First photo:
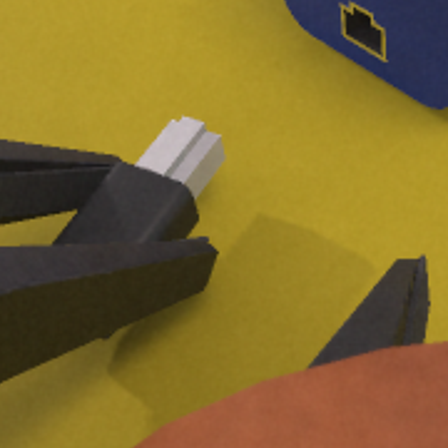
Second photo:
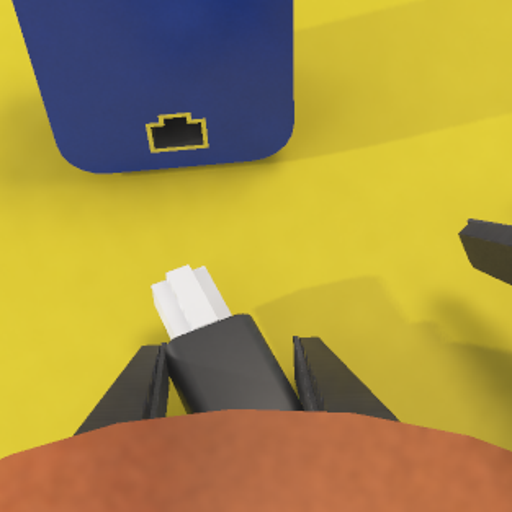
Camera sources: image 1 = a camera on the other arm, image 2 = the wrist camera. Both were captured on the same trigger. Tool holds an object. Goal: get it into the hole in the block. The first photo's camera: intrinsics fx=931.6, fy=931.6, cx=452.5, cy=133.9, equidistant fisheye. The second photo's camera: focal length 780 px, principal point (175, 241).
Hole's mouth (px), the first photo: (363, 32)
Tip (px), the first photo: (199, 138)
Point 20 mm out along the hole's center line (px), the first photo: (294, 75)
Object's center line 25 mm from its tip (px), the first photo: (129, 228)
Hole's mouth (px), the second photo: (177, 135)
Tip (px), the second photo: (178, 284)
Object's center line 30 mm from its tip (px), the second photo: (240, 404)
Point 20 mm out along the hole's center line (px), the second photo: (177, 194)
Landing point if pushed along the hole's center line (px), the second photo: (177, 138)
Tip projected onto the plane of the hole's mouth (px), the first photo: (363, 35)
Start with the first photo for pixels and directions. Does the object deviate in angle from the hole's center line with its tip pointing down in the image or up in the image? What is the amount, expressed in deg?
Up, 16.0°
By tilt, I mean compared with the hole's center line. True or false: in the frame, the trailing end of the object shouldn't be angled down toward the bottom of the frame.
True
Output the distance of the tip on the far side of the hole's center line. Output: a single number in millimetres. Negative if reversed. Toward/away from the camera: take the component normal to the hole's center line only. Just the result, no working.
0.5
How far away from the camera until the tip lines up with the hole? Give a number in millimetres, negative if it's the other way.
-0.5
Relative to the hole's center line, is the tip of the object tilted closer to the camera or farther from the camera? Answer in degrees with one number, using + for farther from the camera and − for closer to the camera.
14.4
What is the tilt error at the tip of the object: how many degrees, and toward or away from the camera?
14.4° away from the camera
